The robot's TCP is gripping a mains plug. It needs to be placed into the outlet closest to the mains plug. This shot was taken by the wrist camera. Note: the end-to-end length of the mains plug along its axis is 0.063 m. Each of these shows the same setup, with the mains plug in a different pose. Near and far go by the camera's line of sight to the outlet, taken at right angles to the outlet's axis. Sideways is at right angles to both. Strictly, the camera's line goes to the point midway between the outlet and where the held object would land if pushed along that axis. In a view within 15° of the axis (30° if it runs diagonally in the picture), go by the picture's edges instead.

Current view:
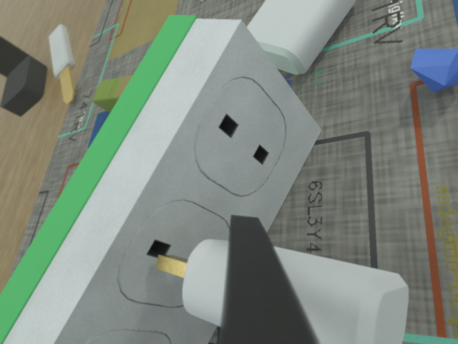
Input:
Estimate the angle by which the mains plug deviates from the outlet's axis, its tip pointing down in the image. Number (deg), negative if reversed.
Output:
16
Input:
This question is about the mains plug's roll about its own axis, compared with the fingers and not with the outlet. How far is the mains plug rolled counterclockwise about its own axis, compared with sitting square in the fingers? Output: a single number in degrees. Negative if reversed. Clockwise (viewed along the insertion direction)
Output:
-24
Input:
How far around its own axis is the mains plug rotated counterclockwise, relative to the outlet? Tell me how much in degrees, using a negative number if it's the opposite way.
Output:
10
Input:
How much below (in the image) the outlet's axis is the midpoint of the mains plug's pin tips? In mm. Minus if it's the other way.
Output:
0.0

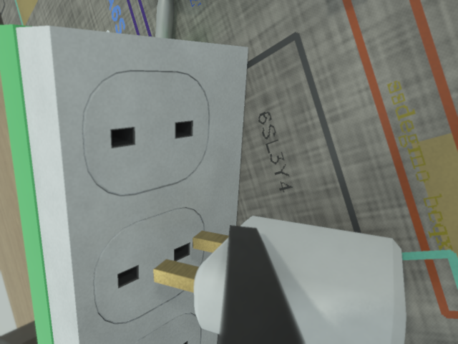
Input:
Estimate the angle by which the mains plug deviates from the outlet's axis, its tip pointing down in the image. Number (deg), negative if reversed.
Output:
16
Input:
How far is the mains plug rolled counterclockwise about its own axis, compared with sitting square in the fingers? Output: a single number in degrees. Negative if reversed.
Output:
-2
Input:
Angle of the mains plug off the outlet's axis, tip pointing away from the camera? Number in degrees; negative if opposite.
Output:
-10
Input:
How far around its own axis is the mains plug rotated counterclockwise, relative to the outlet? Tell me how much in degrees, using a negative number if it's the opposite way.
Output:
-1
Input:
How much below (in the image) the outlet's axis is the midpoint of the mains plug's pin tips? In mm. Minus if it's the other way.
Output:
-6.5

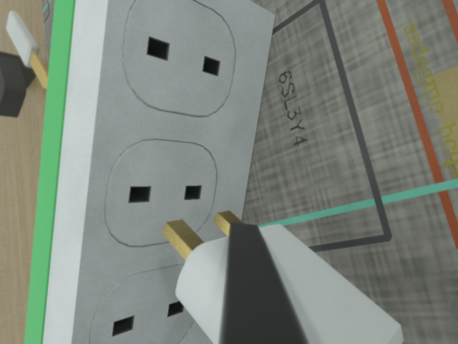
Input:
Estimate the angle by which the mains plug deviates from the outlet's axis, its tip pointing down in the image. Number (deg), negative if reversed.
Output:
-18
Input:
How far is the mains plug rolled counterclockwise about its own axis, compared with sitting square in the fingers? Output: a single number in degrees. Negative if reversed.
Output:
-9
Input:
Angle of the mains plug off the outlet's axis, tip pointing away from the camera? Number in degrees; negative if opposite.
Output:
-12
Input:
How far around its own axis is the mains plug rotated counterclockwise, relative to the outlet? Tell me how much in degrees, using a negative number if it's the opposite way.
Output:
2
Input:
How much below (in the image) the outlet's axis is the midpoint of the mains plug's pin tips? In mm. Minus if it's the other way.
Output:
4.1

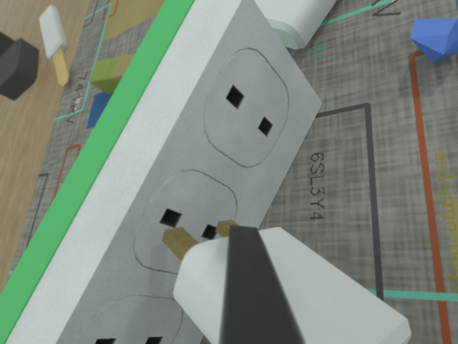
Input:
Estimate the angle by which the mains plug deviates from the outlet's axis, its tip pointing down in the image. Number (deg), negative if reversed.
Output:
-7
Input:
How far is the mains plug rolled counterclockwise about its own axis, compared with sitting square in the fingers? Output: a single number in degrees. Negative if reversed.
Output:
-9
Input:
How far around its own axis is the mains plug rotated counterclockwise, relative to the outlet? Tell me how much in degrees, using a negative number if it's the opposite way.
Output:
23
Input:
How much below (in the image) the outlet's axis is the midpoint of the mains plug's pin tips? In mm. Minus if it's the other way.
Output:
-0.6

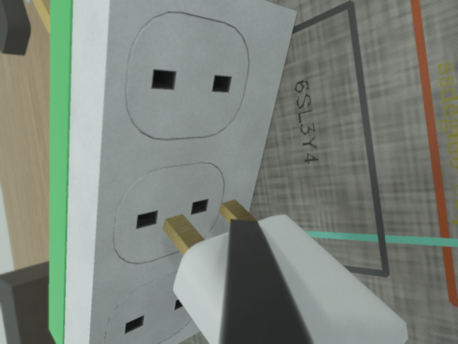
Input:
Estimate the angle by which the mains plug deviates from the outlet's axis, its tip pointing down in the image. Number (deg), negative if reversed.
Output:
-9
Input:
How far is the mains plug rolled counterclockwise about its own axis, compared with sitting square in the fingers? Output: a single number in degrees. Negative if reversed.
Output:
0
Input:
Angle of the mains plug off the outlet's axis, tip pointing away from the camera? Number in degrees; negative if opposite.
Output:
-7
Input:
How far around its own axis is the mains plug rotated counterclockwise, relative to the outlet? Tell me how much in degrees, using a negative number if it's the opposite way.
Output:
2
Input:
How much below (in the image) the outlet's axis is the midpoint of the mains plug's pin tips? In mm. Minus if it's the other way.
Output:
-5.4

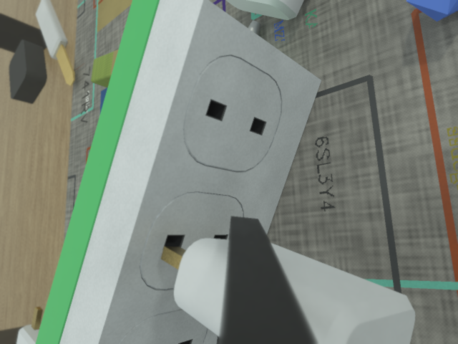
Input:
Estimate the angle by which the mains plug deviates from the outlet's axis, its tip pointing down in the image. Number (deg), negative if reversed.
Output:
6
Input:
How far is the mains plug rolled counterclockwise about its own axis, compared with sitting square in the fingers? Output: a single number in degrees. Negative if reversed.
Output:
-20
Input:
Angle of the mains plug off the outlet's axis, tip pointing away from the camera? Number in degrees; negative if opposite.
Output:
7
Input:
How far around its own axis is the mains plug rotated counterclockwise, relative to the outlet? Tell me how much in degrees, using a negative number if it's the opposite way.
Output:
-3
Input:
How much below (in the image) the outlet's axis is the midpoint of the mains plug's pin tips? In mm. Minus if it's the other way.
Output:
3.6

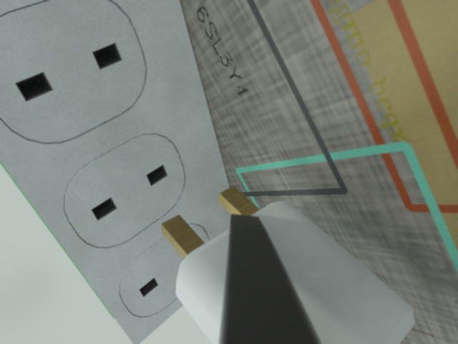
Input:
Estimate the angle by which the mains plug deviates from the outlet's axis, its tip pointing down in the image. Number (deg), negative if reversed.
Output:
-10
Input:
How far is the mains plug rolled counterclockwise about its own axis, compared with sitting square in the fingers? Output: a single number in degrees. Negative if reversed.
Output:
15
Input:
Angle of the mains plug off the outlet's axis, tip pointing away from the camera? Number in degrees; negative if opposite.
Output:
-15
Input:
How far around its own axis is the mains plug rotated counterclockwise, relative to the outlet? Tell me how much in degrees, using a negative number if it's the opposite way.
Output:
-10
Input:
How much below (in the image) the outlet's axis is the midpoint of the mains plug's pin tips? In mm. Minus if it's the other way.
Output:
-9.0

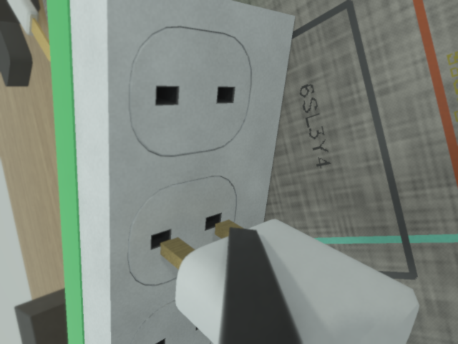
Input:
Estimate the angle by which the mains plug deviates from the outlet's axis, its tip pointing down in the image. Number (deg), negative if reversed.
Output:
0
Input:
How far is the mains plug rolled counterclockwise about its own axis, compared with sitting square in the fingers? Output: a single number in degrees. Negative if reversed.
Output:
0
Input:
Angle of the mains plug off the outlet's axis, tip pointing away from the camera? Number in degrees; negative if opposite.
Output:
0
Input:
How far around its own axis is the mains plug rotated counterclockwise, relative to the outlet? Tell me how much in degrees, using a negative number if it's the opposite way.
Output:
0
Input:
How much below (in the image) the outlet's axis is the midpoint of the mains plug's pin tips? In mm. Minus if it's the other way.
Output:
0.0
